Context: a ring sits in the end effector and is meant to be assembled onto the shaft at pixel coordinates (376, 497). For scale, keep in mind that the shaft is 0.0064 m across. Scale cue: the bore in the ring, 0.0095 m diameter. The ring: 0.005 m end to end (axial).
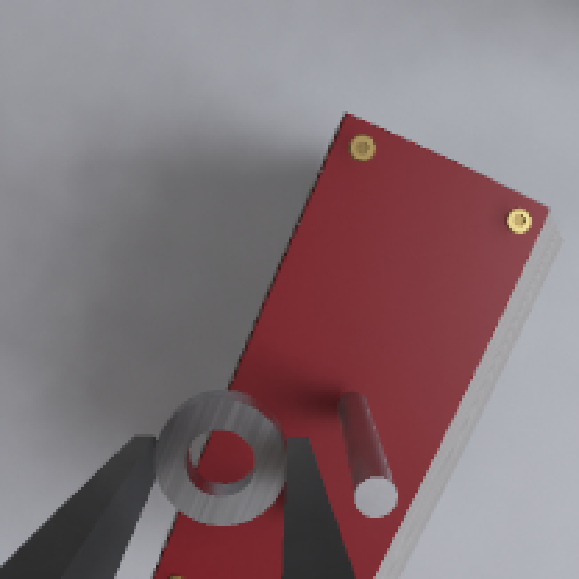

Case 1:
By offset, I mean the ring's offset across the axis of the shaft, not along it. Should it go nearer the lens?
No
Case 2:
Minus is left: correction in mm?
21.8 mm
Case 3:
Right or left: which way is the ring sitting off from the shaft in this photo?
left
